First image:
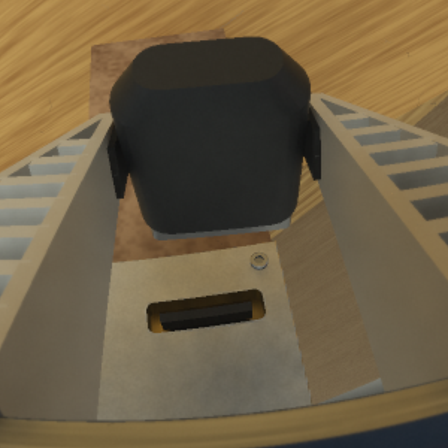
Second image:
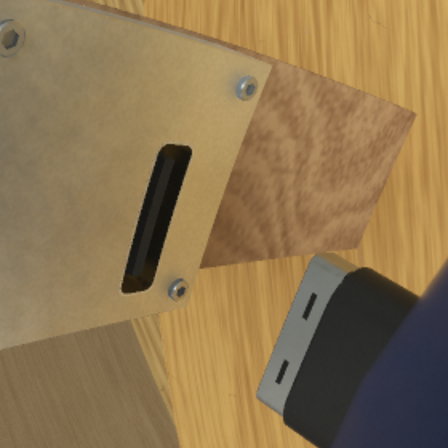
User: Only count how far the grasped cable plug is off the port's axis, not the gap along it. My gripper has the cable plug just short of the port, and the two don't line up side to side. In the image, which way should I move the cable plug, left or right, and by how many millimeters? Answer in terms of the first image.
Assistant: Left, 6.3 mm

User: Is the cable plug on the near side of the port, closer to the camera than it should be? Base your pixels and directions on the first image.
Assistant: No

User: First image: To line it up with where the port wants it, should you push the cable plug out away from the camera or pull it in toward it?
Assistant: Pull in

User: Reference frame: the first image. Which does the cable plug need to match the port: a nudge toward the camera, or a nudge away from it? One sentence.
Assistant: It needs a nudge toward the camera.

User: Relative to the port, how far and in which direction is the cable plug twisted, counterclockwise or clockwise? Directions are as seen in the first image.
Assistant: It's twisted 3° clockwise.

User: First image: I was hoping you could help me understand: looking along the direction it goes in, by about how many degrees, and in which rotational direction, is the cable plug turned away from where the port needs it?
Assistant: 3° clockwise

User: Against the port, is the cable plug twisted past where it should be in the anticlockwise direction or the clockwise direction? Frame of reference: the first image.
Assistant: clockwise
